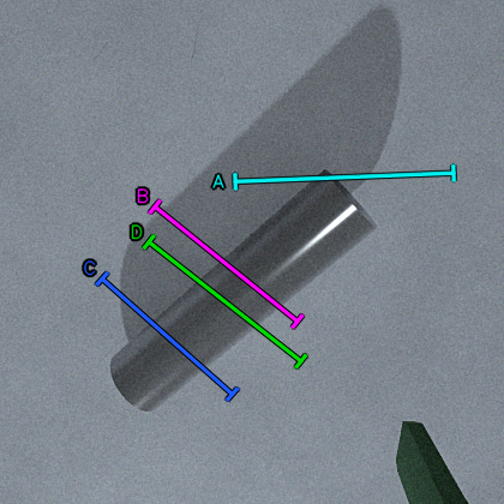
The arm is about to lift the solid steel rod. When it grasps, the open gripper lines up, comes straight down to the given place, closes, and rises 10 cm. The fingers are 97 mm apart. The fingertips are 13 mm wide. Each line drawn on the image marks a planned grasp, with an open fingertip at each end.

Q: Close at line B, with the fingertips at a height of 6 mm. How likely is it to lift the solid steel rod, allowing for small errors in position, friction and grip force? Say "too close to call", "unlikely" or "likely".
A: likely
